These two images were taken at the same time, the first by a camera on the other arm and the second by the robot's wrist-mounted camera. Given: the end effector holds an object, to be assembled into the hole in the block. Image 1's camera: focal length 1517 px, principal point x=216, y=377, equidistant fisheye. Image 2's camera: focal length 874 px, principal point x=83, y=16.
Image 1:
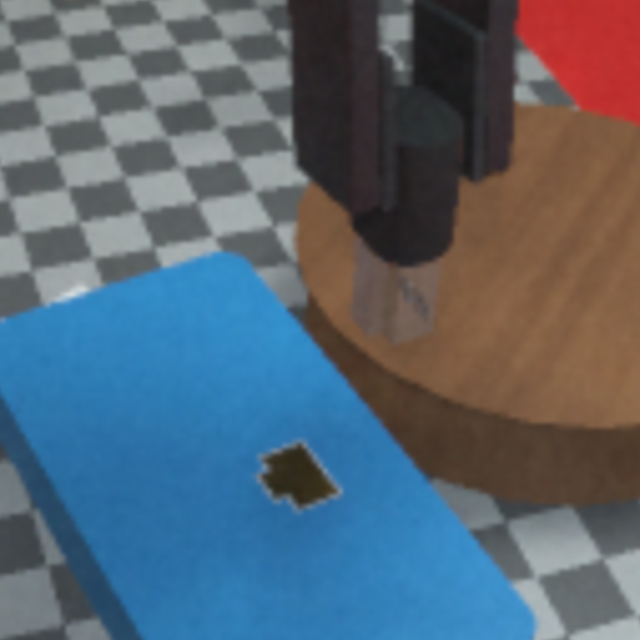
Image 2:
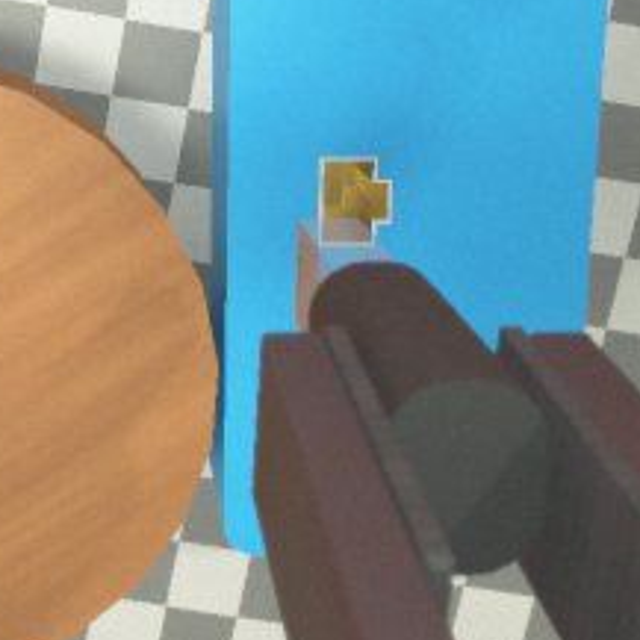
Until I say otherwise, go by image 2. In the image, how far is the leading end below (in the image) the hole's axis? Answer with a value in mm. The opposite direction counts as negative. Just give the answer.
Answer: -4
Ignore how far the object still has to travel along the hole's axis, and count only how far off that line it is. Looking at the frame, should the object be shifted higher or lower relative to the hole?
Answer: Lower
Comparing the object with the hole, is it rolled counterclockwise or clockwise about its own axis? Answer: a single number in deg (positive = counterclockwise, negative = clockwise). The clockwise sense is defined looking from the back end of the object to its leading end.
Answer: -1
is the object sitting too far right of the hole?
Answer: no
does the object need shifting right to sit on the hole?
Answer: yes
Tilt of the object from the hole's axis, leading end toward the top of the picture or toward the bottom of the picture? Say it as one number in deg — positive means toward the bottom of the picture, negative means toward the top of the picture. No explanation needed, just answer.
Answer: 0
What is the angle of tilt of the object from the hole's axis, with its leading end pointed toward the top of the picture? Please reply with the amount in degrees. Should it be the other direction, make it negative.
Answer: 0
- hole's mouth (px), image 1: x=299, y=475
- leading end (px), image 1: x=392, y=316
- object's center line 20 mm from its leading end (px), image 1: x=403, y=204
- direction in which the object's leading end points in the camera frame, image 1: [0.00, 0.73, 0.68]
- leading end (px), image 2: x=326, y=269
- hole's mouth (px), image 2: x=347, y=201
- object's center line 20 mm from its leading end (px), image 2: x=390, y=367
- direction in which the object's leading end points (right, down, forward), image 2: [0.00, -0.13, 0.99]
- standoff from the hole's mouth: 31 mm
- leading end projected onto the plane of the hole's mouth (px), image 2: x=266, y=177
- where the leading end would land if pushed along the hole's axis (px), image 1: x=376, y=466
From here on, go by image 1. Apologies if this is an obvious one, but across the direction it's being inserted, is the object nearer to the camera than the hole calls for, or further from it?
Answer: further
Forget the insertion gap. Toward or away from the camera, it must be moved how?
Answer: Toward the camera
